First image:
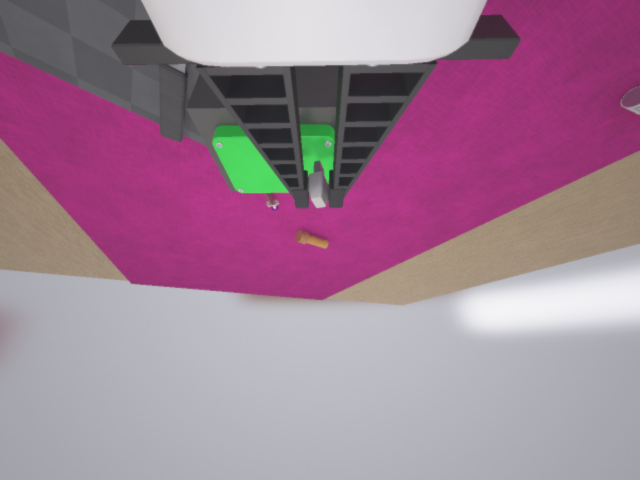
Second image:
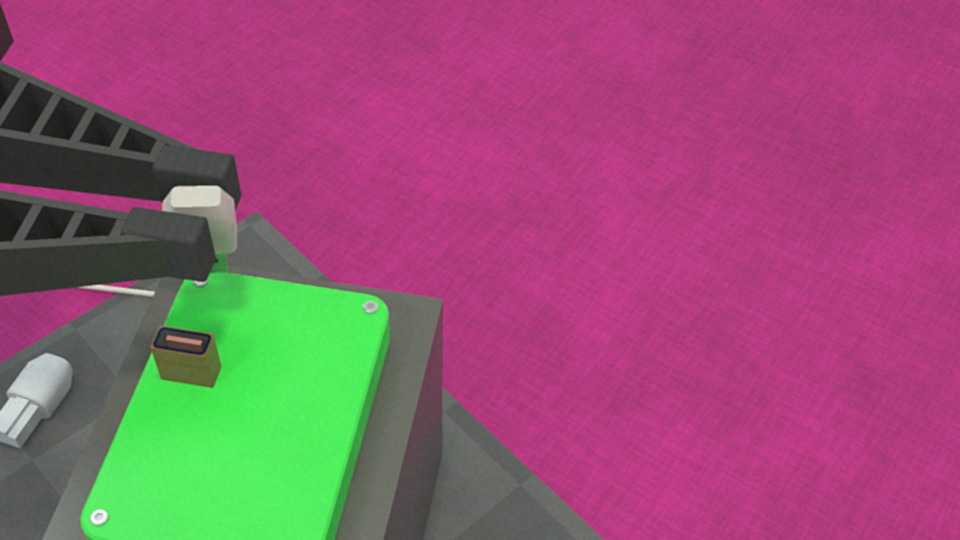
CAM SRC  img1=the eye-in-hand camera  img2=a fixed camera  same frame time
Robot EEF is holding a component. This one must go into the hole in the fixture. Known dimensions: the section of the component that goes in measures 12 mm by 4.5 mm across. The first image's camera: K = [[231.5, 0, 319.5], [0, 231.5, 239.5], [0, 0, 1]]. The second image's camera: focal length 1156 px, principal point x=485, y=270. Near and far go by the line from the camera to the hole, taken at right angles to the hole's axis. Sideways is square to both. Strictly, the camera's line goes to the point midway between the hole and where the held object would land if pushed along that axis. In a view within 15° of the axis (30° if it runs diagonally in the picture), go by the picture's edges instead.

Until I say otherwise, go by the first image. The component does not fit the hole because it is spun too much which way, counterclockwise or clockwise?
counterclockwise

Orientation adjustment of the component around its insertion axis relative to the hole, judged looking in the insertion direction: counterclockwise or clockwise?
clockwise

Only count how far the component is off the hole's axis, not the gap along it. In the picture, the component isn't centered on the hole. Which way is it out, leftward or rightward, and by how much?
Rightward, 25 mm

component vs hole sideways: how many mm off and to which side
25 mm, right

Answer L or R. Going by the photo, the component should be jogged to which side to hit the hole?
L

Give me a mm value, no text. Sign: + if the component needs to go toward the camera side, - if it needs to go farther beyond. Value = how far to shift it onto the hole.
-3

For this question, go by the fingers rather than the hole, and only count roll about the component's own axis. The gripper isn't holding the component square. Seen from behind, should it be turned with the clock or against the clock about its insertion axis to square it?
It should be turned with the clock.

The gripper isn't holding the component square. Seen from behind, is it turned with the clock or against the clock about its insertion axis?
It's turned against the clock.

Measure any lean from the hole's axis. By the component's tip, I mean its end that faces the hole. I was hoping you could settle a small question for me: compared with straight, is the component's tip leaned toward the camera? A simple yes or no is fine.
Yes
